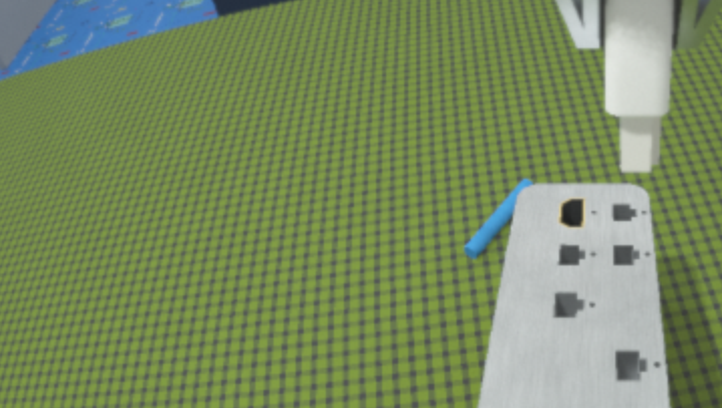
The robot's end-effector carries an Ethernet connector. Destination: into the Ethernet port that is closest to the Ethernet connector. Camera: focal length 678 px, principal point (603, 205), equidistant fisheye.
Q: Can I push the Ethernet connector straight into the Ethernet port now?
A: Yes. It's lined up and straight, so slide it straight in.
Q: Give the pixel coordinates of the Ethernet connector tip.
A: (634, 160)
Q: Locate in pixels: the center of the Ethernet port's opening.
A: (628, 365)
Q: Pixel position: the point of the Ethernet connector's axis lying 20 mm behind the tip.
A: (636, 81)
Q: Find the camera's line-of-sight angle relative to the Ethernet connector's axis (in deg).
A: 61
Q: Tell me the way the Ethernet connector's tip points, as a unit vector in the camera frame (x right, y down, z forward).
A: [0.00, 0.84, 0.54]
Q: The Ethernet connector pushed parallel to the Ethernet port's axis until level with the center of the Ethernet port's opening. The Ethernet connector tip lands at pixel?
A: (628, 365)
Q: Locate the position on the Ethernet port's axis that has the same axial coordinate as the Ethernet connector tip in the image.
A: (634, 159)
